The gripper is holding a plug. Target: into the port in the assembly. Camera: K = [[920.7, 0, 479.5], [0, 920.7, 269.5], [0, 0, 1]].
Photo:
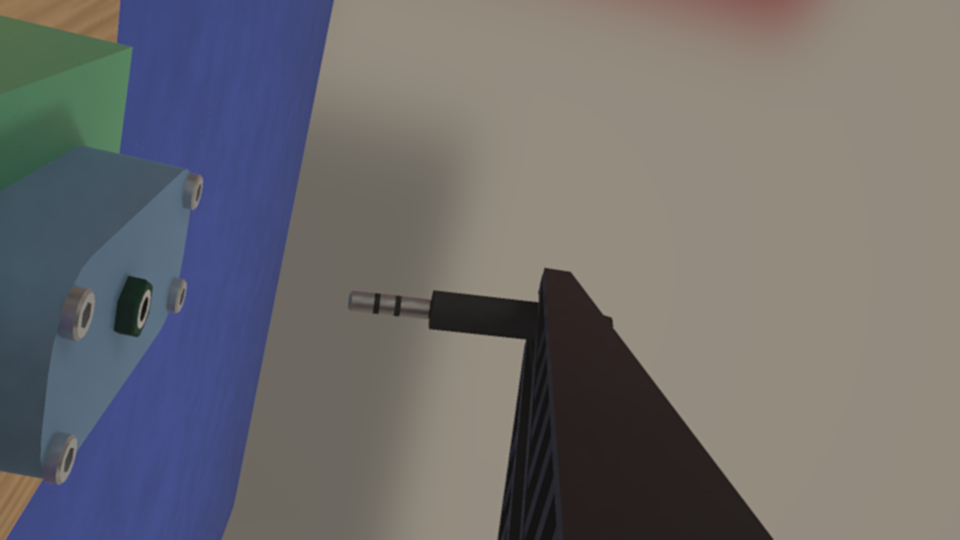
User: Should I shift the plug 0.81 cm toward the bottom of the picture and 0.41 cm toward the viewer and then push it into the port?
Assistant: Not yet. Tilt the plug's tail end 6° toward the bottom of the picture, pivoting on its tip. Then make that move, and guide it straight in.
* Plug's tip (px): (348, 300)
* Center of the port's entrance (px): (143, 309)
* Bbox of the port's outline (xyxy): [139, 296, 148, 321]
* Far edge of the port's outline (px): (146, 309)
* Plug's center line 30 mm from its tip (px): (523, 319)
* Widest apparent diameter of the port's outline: 26 px
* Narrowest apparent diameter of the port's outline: 6 px
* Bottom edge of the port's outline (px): (140, 321)
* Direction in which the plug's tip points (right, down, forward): [-0.98, -0.12, -0.14]
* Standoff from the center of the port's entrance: 3.10 cm
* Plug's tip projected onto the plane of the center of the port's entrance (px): (161, 260)
